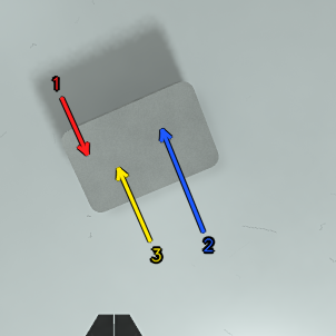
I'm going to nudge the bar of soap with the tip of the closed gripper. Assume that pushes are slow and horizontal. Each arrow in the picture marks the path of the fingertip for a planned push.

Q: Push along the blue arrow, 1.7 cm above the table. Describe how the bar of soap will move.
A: It slides, and turns counterclockwise by about 35° (seen from above).
